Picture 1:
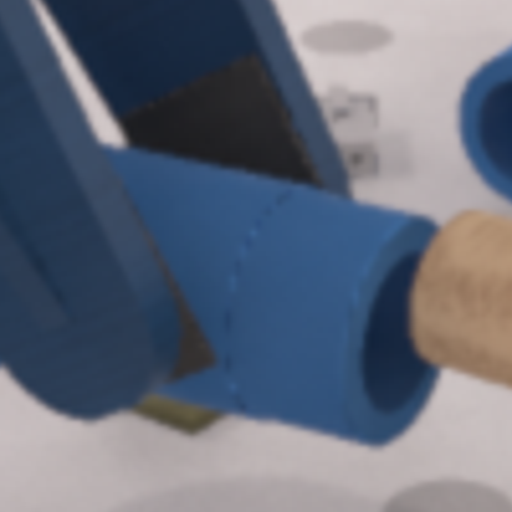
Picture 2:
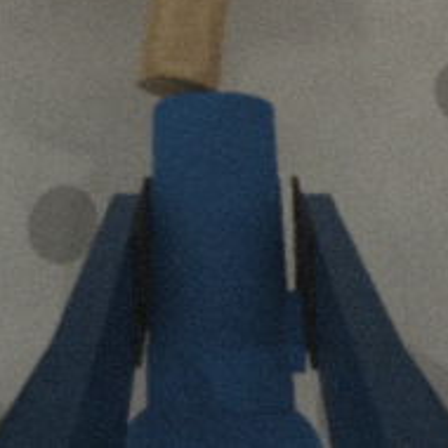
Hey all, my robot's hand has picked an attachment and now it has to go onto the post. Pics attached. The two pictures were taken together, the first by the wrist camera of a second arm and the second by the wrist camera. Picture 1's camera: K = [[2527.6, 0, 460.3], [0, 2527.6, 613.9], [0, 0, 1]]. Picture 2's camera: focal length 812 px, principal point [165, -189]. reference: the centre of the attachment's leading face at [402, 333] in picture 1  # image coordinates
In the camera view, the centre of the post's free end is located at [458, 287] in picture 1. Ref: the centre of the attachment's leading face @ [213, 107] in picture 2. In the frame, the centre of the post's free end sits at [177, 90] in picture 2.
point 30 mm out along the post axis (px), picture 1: [172, 199]
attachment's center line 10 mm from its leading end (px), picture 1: [293, 307]
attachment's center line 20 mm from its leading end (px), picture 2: [216, 255]
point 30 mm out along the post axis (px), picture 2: [146, 318]
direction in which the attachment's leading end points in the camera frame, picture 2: [0.01, -0.83, 0.56]
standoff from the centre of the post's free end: 1.4 mm
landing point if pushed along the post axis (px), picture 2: [214, 98]
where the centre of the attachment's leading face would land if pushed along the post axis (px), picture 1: [416, 337]
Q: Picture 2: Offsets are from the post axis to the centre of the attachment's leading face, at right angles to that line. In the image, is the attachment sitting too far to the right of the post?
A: Yes
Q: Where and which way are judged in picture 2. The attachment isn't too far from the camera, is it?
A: Yes, it is.
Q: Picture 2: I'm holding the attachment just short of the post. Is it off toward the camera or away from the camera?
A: It's off away from the camera.
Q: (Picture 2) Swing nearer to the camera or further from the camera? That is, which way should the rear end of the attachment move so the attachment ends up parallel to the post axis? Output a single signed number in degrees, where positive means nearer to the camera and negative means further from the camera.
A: -1
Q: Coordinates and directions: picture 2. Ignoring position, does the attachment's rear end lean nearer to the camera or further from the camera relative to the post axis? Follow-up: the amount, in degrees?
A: 1° nearer
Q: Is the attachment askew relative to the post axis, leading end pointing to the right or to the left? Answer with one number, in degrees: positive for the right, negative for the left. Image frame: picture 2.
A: -8
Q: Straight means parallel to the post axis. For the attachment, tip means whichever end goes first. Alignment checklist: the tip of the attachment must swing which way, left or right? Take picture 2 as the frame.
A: right
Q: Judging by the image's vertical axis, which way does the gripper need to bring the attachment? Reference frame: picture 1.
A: Up
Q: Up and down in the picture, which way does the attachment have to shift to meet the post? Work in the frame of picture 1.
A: Up
